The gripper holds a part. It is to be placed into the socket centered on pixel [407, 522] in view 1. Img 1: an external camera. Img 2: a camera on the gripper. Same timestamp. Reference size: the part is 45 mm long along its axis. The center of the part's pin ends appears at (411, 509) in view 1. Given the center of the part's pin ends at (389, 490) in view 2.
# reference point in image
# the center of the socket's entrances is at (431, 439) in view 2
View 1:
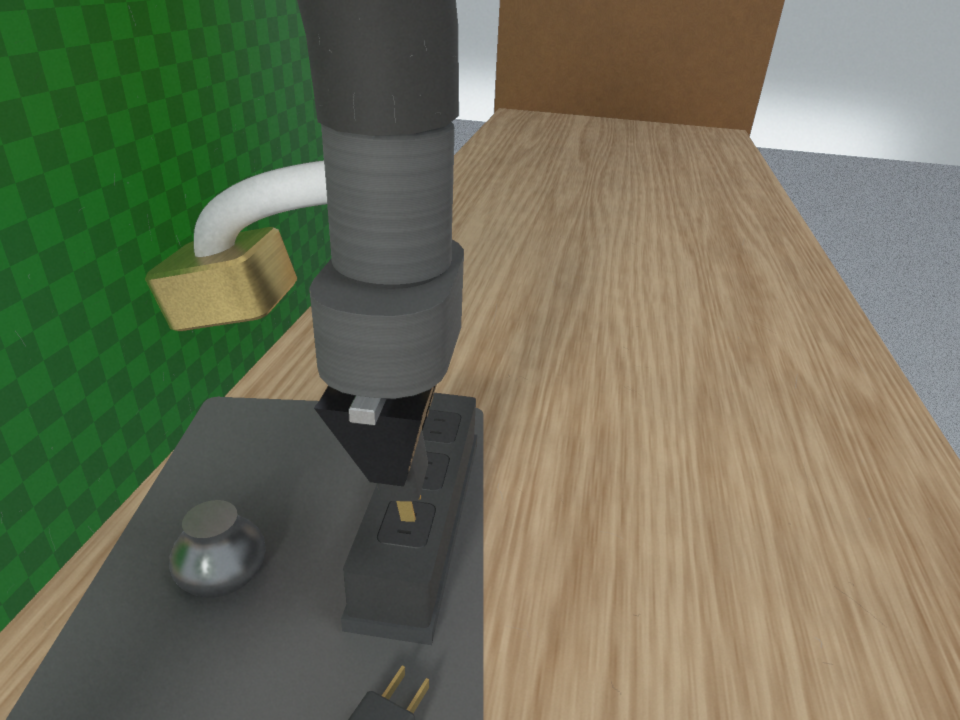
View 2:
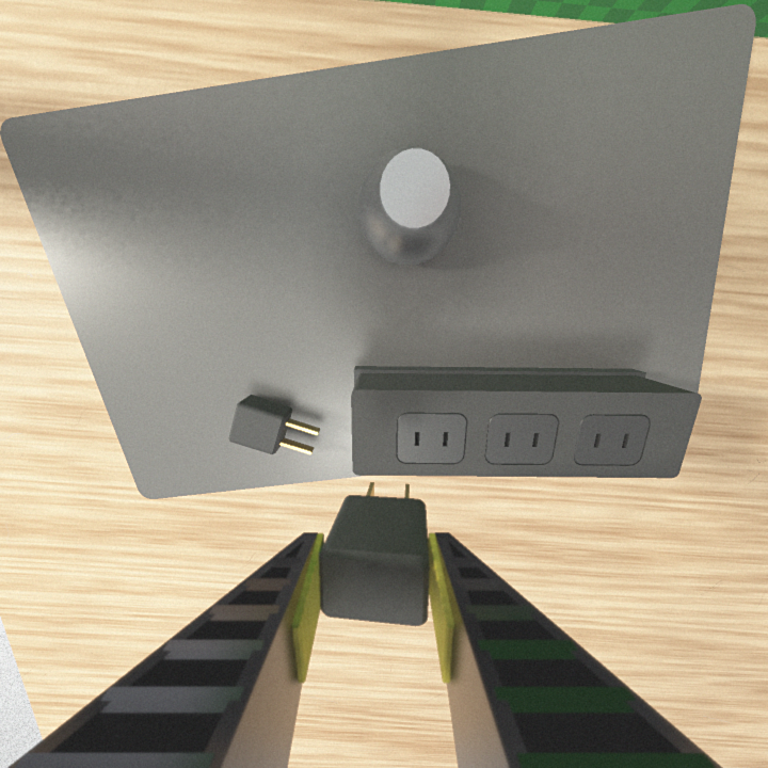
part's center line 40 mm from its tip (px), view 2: (374, 576)
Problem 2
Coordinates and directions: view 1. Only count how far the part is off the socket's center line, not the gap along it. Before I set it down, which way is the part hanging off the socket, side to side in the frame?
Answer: Right
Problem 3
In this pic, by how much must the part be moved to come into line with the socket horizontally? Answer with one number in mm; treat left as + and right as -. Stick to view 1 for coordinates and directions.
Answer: +2.1 mm
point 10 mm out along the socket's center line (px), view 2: (434, 449)
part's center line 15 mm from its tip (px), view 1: (406, 487)
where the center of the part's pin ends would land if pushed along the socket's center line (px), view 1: (411, 553)
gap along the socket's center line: 28.8 mm
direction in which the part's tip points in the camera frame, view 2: [0.11, -0.15, 0.98]
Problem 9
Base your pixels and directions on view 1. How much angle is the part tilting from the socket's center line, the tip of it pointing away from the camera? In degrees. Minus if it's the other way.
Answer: +4
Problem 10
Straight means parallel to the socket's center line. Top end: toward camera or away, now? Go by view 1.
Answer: toward
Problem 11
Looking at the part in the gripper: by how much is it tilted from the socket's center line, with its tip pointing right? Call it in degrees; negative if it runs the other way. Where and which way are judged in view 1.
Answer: +8
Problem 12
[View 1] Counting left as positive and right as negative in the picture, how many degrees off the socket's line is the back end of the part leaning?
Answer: 8°
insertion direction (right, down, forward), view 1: [-0.05, 0.85, 0.53]
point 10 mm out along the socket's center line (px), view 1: (406, 508)
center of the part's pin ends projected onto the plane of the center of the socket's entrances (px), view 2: (388, 452)
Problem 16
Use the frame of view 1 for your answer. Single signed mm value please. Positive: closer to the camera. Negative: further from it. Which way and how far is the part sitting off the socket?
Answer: 20.1
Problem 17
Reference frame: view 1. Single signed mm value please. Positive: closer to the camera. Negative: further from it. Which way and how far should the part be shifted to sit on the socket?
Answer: -20.1
